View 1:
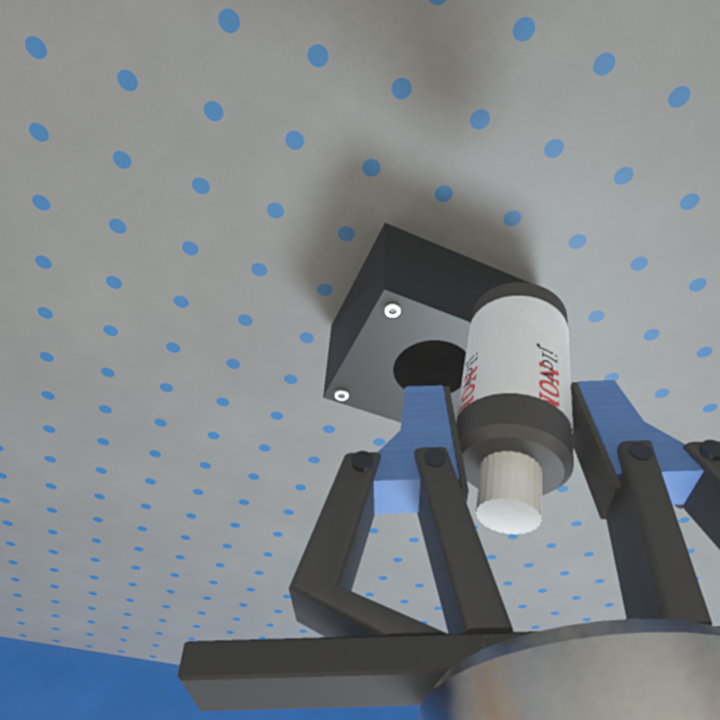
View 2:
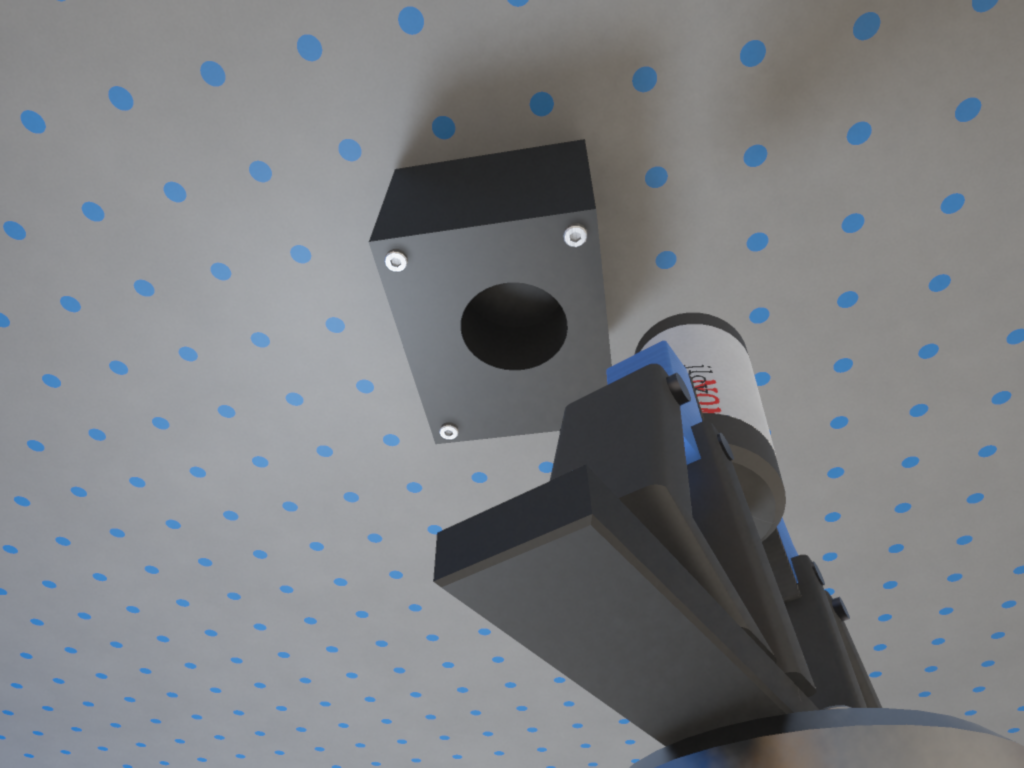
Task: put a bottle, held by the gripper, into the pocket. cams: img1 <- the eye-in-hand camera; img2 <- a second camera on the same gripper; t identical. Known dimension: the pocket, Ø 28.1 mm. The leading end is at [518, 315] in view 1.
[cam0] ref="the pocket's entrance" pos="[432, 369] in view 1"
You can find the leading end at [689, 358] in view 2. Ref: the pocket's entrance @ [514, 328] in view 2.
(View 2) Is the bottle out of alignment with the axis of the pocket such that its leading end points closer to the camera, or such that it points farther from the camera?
farther
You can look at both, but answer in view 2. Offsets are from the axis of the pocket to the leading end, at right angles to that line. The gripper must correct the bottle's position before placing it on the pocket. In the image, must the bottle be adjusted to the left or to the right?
To the left
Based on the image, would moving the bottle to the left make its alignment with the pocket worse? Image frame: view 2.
No
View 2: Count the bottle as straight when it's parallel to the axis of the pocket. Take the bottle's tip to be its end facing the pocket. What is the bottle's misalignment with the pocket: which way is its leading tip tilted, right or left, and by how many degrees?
Right, 6 degrees
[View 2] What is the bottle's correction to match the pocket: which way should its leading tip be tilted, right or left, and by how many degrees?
Left, 6 degrees
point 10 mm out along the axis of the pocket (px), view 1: [434, 389]
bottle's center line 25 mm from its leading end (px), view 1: [515, 376]
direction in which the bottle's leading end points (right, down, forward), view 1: [0.23, -0.68, 0.70]
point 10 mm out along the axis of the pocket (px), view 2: [513, 351]
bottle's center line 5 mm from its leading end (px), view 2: [690, 369]
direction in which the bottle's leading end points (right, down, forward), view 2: [0.15, -0.51, 0.84]
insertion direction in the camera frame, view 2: [0.02, -0.64, 0.77]
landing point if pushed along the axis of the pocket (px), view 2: [678, 321]
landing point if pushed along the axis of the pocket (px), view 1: [510, 284]
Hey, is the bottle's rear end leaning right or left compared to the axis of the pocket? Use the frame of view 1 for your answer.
left
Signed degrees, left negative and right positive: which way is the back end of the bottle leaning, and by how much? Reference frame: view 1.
-11°
